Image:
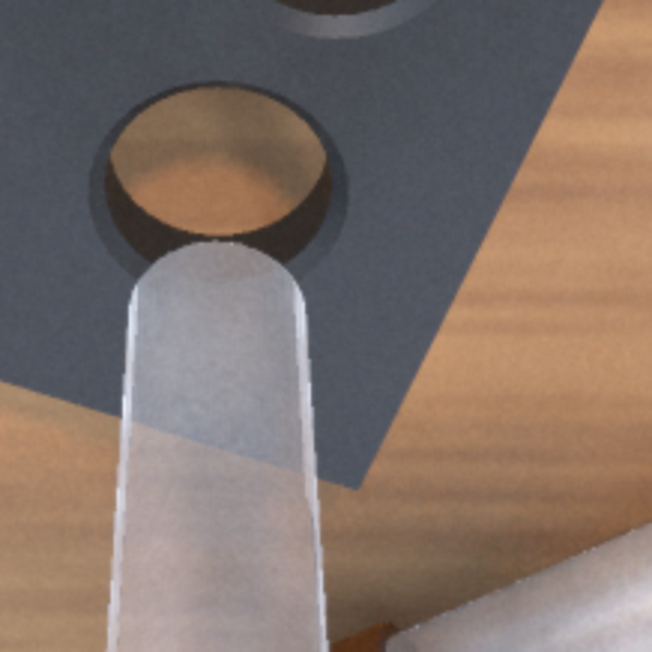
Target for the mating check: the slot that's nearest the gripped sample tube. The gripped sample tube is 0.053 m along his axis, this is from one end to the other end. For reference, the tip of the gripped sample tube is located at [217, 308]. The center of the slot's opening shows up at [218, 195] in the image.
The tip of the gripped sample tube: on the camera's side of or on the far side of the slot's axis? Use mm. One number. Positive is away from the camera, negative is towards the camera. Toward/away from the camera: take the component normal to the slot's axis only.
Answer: 5.1
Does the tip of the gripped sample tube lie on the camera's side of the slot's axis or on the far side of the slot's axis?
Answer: far side
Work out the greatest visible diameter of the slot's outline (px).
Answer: 228
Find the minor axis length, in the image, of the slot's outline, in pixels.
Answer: 194
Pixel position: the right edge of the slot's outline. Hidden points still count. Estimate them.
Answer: [332, 196]
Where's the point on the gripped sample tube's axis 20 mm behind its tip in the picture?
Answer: [217, 505]
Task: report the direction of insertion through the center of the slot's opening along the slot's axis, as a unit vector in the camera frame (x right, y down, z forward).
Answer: [0.03, -0.42, 0.91]
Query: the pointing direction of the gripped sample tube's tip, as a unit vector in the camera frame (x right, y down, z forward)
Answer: [0.03, -0.42, 0.91]
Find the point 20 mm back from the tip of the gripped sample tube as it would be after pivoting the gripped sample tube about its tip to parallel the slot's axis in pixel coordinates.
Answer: [217, 505]
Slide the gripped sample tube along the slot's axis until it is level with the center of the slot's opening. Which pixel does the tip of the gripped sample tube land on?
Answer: [217, 257]
